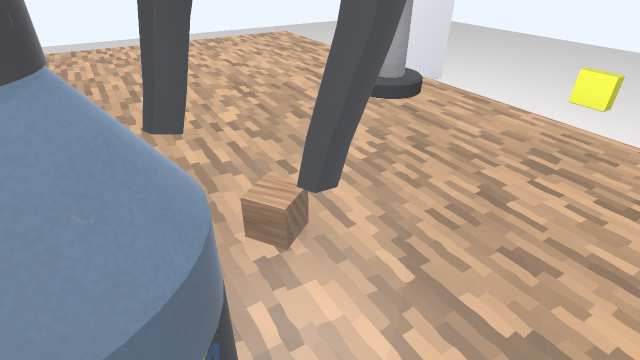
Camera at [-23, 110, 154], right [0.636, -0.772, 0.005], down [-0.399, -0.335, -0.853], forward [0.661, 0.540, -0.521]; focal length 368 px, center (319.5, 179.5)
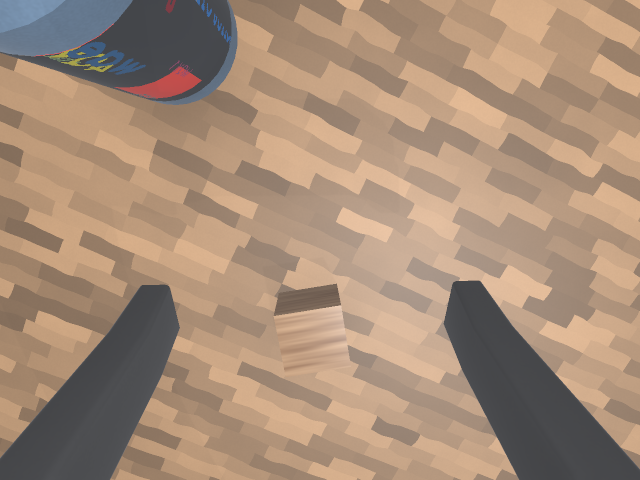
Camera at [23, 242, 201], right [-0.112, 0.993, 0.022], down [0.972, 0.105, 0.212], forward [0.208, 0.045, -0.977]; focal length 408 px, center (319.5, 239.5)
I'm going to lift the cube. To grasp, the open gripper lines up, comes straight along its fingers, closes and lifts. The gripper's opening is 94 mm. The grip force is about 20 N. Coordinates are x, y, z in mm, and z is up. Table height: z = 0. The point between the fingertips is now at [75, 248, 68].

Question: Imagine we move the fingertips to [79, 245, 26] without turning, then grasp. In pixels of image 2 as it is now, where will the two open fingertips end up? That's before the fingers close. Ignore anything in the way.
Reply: [198, 280] and [408, 277]

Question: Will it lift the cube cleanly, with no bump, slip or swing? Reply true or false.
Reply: false
